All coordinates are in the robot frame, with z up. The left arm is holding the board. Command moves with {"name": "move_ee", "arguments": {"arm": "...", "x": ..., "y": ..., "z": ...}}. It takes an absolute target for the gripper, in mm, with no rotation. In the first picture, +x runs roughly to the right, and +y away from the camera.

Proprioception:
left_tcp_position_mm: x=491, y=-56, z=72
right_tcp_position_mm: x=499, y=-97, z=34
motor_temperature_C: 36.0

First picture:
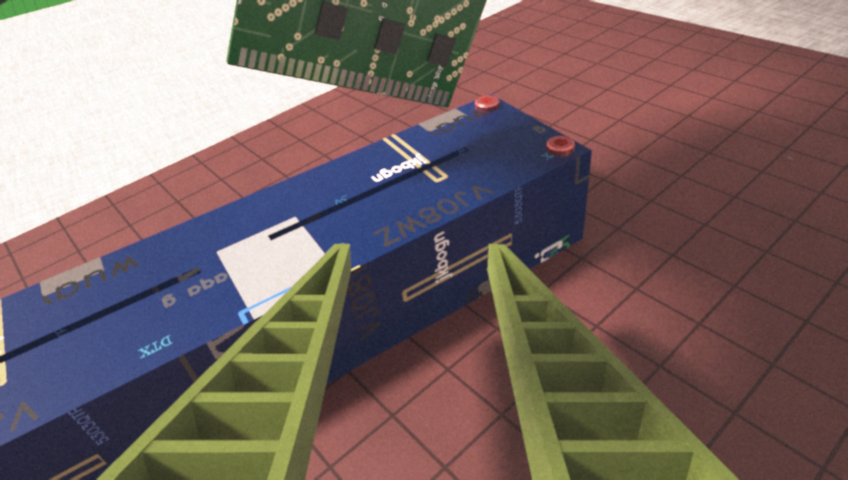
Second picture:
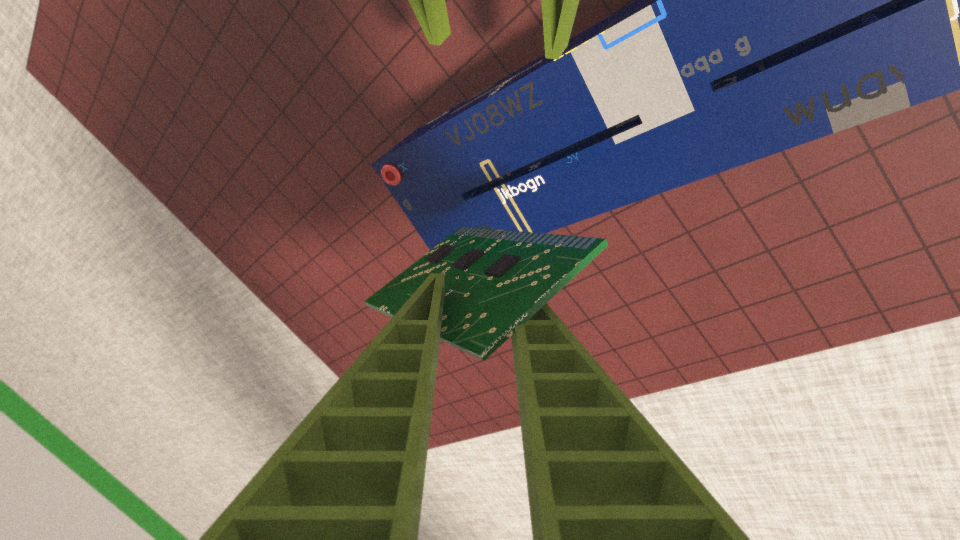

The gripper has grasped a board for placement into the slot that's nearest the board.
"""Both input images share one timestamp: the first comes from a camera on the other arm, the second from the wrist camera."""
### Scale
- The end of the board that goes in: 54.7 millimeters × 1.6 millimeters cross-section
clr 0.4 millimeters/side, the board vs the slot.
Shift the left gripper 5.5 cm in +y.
{"name": "move_ee", "arguments": {"arm": "left", "x": 491, "y": -1, "z": 72}}
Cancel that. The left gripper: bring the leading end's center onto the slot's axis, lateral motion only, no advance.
{"name": "move_ee", "arguments": {"arm": "left", "x": 493, "y": -64, "z": 72}}
